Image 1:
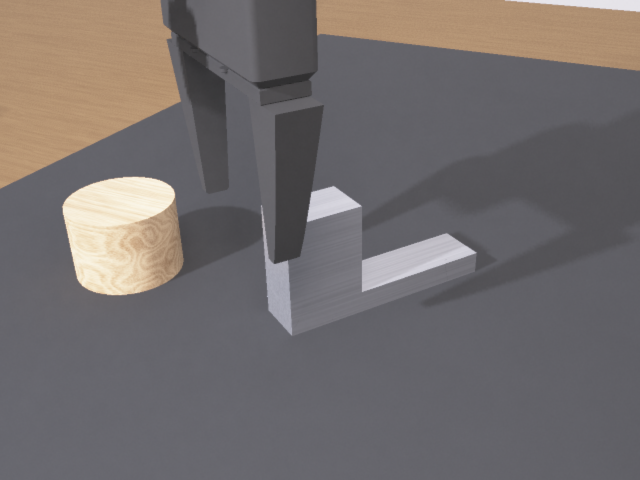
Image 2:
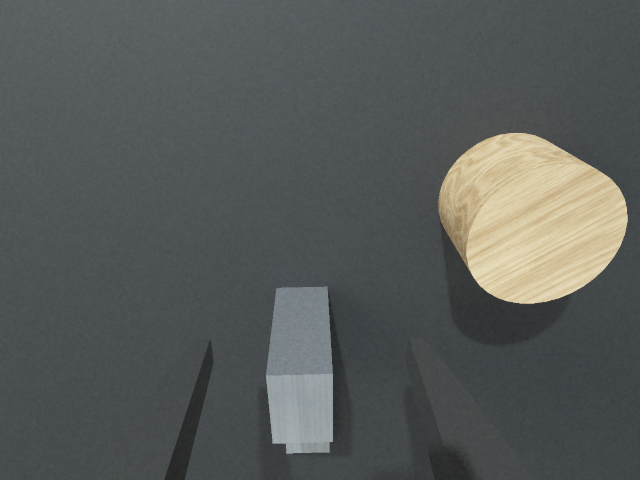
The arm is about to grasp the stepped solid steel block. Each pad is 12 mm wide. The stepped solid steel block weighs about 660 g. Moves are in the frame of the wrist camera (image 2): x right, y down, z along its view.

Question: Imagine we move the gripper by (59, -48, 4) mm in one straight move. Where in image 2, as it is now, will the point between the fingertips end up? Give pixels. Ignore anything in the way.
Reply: (461, 223)

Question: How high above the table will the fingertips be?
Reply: 33 mm

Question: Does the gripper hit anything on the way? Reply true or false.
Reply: true
